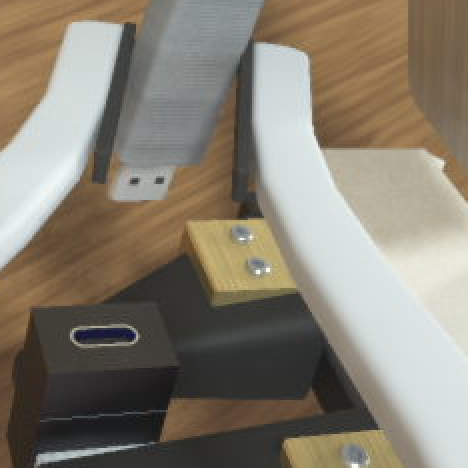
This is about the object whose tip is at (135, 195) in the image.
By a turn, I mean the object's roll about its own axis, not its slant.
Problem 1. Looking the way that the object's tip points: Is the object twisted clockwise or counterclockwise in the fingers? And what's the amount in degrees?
counterclockwise, 31°

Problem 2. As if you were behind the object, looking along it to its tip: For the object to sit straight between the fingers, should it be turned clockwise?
yes

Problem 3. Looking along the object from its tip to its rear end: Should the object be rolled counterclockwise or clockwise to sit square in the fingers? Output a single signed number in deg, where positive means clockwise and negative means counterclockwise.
-31

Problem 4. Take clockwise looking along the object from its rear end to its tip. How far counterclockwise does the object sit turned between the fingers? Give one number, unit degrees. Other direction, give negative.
31
